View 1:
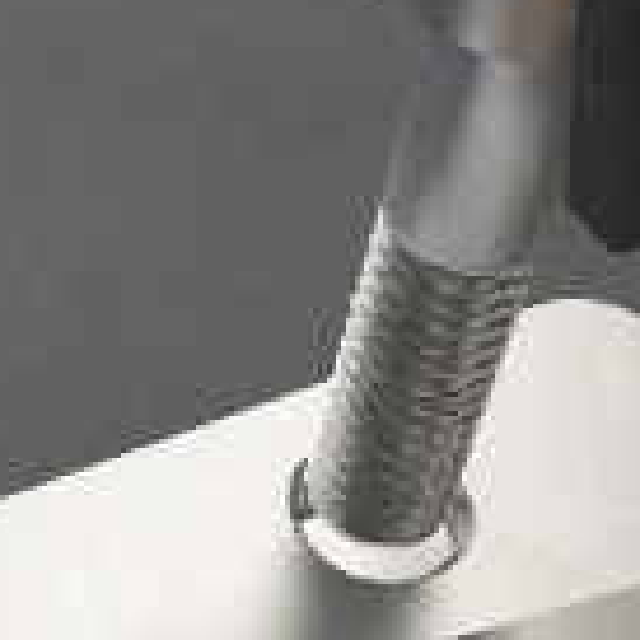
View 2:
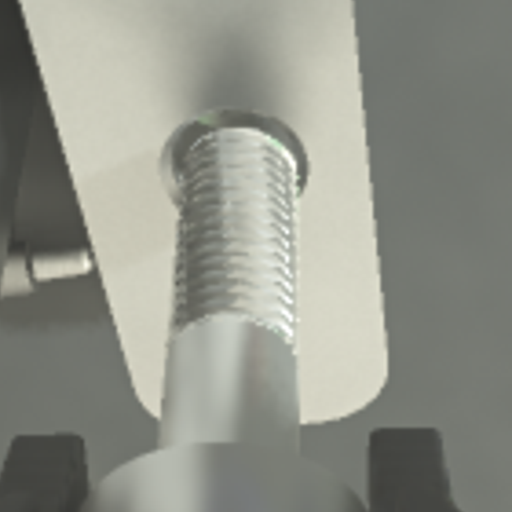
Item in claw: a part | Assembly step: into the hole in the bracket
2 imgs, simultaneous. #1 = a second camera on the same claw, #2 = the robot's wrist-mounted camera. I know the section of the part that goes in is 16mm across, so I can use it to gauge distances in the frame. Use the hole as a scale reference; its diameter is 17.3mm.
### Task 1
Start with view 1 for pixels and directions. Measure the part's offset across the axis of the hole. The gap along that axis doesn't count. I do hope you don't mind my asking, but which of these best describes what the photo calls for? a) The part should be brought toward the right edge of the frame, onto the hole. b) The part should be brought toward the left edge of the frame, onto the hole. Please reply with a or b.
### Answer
a
